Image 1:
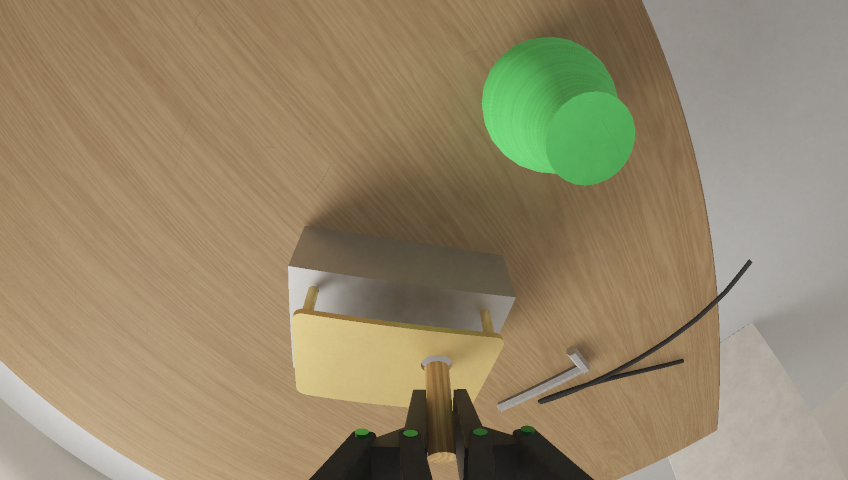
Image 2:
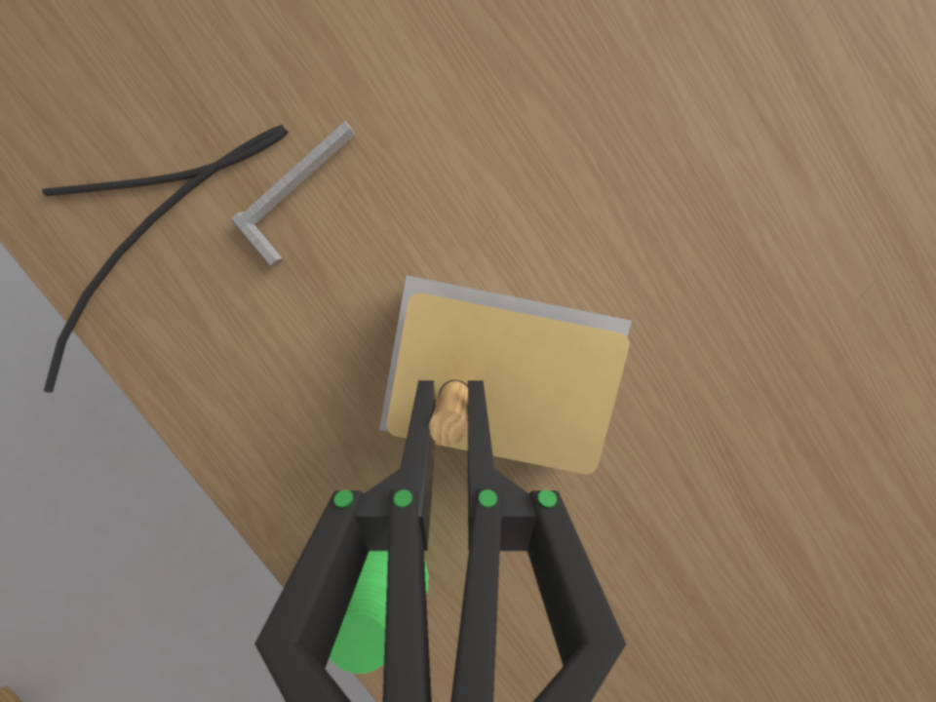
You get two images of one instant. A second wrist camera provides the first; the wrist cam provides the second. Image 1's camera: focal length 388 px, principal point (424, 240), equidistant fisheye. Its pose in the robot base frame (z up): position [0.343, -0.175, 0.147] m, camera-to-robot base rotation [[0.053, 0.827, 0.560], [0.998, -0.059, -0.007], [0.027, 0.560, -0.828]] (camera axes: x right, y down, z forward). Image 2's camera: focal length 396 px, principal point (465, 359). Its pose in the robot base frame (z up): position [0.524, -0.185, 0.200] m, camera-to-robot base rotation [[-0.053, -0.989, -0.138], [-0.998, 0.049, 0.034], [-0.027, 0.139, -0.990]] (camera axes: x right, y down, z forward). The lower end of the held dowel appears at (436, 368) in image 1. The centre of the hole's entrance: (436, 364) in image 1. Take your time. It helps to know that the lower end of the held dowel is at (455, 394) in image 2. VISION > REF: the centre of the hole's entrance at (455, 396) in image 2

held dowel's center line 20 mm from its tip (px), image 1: (438, 405)
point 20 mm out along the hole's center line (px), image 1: (439, 401)
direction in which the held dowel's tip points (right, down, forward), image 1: [-0.03, -0.56, 0.83]
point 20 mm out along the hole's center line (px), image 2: (452, 409)
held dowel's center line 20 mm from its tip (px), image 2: (452, 406)
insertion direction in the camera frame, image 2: [0.03, -0.14, 0.99]
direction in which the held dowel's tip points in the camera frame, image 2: [0.03, -0.14, 0.99]
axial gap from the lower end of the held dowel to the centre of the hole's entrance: 1.3 mm
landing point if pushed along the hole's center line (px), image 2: (455, 393)
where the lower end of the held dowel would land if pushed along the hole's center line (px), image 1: (436, 366)

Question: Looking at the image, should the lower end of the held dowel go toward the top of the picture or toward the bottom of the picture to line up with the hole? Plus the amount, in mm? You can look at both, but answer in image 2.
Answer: 1.2 mm down

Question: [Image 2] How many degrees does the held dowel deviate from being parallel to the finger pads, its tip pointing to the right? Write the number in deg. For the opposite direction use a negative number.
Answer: 2

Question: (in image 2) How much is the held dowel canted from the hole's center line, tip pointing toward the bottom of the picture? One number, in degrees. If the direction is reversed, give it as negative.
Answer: 0

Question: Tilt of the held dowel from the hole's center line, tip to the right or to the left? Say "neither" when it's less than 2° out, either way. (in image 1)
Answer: neither

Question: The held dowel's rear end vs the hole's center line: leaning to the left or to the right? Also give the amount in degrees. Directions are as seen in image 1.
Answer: 0°

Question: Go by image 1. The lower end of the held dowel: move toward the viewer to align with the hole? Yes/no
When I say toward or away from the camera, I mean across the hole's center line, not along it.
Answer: yes

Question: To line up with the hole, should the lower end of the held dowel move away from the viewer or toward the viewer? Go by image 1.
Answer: toward
